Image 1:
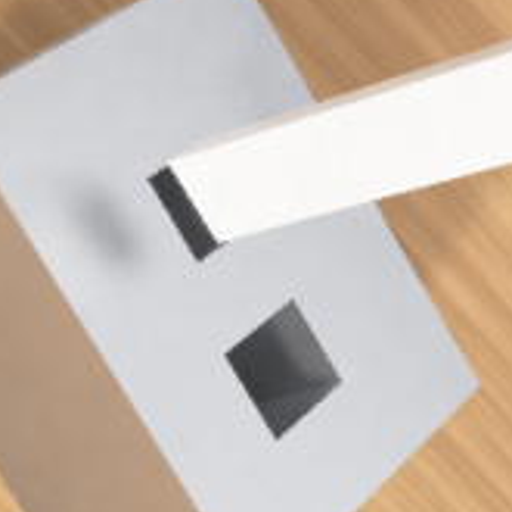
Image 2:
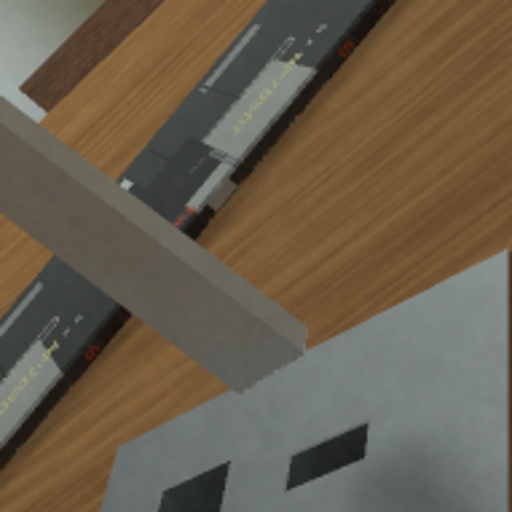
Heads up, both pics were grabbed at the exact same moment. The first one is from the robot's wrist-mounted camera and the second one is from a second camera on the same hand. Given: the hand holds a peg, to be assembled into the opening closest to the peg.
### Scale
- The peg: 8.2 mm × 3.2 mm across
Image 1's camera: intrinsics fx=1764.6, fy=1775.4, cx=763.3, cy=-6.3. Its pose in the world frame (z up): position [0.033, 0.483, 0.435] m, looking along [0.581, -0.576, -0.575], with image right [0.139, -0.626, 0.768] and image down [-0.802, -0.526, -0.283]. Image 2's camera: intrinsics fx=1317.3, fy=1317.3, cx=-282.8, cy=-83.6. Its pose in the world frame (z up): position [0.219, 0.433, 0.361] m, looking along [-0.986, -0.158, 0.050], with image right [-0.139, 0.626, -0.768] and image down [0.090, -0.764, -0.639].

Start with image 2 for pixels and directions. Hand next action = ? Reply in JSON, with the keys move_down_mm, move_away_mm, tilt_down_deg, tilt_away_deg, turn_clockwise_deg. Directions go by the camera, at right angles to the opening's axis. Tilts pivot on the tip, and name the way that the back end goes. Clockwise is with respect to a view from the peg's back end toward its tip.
{"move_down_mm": 3.5, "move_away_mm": -1.3, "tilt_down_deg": -3, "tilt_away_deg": -1, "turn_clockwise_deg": 3}
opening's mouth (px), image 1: [189, 209]
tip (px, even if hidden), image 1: [202, 193]
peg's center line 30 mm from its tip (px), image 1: [441, 122]
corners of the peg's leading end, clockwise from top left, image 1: [171, 165], [189, 151], [233, 221], [215, 236]
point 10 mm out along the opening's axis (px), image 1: [255, 185]
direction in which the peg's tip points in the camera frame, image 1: [-0.80, 0.25, 0.55]
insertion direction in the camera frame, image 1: [-0.77, 0.28, 0.57]
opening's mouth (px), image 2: [325, 456]
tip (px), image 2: [275, 363]
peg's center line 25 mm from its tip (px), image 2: [44, 187]
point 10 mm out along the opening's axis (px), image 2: [234, 380]
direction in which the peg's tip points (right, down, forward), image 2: [0.80, 0.60, -0.07]
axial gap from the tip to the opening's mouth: 0.75 cm
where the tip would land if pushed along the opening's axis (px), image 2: [343, 419]
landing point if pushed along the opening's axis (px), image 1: [153, 211]
